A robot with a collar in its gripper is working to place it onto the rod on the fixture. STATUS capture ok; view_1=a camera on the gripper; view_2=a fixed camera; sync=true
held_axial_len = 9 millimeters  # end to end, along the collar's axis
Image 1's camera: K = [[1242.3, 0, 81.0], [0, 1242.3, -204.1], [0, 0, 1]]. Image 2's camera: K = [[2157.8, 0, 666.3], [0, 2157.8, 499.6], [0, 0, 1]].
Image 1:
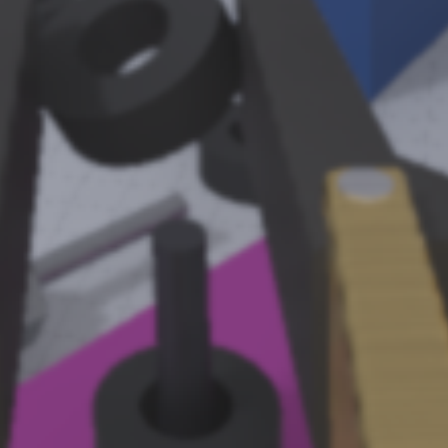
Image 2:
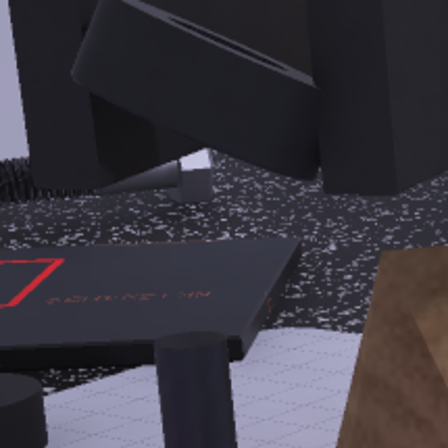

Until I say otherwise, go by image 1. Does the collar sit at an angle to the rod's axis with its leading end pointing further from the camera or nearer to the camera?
Further
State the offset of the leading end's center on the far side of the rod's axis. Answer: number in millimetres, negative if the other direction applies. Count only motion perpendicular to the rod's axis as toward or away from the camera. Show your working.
Image 1: leading end at (152, 86), rod at (179, 233)
Image 2: leading end at (193, 129), rod at (189, 339)
Let g be the gap along the axis, d the offset away from image 1's camera, and s the offset to the right in image 1
s ≈ -2.6 mm
In image 1 it looks 18.2 mm out along the axis: 0.83 g + 0.55 d = 18.2
In image 2 it looks 21.7 mm out along the axis: 0.97 g - 0.19 d + 0.12 s = 21.7
Solving: g = 22.5 mm, d = -0.9 mm
Answer: -0.9
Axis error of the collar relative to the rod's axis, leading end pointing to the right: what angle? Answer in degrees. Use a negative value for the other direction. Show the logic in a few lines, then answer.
Leading end at (152, 86)
10 mm back along its center line: (120, 33)
If it were straight, that would be at (149, 15)
The difference has a component of 29.6 px to the left
At about 7.82 px/mm, that's 29.6 / 7.82 = 3.8 mm
Its upper end leans asin(3.8 / 10) = 22° that way, so its leading end points to the right
Answer: 22
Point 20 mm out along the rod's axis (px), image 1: (173, 99)
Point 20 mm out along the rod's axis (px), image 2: (170, 153)
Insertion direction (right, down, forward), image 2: [0.03, 0.95, 0.31]
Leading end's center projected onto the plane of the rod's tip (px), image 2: (215, 339)
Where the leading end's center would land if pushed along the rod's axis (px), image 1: (159, 237)
